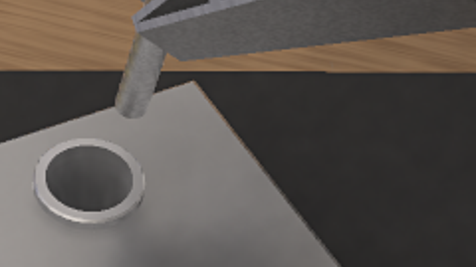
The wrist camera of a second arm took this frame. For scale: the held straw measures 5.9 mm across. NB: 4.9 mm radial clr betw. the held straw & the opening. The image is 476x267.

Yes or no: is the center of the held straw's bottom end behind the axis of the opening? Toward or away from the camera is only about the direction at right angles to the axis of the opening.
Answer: Yes

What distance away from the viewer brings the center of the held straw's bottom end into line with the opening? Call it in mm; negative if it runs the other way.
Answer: -10

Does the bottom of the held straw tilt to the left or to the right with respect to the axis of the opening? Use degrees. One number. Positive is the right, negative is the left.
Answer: -6

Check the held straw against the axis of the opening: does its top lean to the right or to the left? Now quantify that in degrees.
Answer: 6° right
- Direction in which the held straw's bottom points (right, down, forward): [-0.07, 0.55, 0.83]

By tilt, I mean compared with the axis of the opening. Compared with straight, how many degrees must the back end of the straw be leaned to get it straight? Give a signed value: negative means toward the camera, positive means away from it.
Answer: +7°

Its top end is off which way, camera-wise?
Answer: Toward the camera.
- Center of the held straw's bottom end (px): [131, 105]

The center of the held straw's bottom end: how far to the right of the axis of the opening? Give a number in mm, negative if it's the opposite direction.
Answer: 6
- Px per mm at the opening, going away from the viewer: 4.2
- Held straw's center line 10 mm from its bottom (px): [142, 70]
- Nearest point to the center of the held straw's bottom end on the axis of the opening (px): [92, 144]
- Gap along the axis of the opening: 9 mm
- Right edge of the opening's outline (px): [133, 182]
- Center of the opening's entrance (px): [89, 177]
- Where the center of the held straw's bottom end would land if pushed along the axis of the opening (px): [126, 139]
